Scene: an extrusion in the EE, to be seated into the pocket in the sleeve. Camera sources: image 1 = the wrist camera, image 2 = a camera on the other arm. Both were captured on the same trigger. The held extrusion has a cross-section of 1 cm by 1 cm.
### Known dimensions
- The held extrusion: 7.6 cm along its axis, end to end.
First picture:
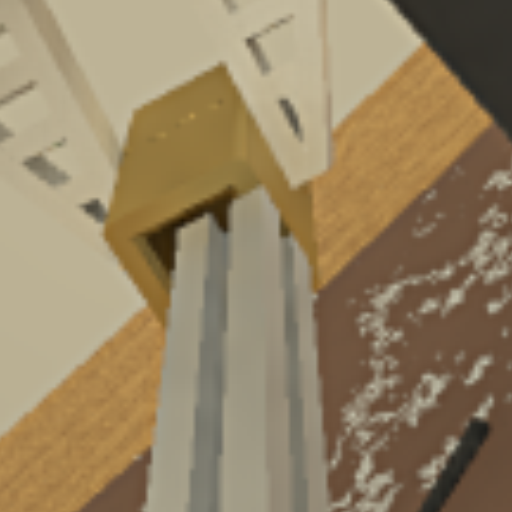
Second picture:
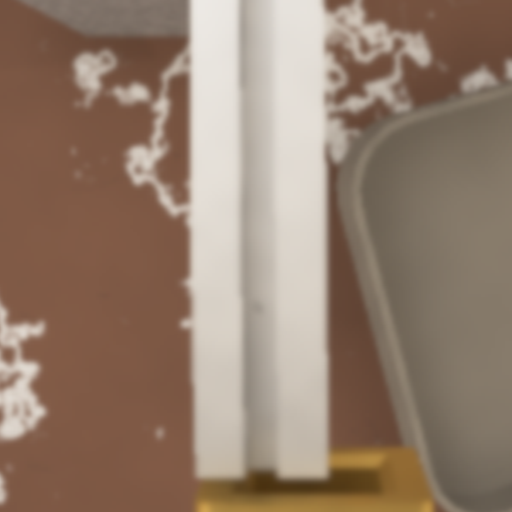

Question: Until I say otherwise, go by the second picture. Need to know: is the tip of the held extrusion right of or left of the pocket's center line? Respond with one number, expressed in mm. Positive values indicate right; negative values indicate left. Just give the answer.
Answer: -4.0
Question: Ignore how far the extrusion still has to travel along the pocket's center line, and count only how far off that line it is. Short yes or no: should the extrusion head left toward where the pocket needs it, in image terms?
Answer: No
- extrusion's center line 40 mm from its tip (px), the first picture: (241, 451)
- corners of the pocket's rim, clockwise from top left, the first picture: (143, 241), (229, 196), (279, 275), (194, 318)
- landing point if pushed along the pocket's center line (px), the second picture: (265, 473)
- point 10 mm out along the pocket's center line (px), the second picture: (314, 351)
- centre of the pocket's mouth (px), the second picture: (315, 473)
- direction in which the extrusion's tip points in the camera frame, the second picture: [0.01, 1.00, -0.03]
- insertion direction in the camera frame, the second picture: [0.01, 1.00, -0.03]
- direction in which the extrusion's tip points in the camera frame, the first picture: [0.03, -0.26, 0.96]
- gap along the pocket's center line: 1.0 mm
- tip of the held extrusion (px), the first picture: (244, 245)
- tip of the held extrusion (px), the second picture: (265, 461)
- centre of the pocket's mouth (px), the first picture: (211, 258)
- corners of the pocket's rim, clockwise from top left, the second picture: (254, 457), (377, 456), (384, 490), (244, 491)
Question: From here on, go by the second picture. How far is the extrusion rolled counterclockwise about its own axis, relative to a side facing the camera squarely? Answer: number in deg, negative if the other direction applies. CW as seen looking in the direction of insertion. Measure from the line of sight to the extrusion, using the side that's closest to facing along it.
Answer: -3
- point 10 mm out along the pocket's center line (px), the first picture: (208, 301)
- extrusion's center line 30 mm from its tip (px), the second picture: (261, 88)
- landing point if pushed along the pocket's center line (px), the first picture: (244, 241)
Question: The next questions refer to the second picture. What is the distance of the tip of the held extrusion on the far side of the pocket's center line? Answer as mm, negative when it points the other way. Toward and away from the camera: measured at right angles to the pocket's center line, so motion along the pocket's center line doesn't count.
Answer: 0.1
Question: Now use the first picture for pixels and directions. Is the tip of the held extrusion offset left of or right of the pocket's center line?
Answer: right
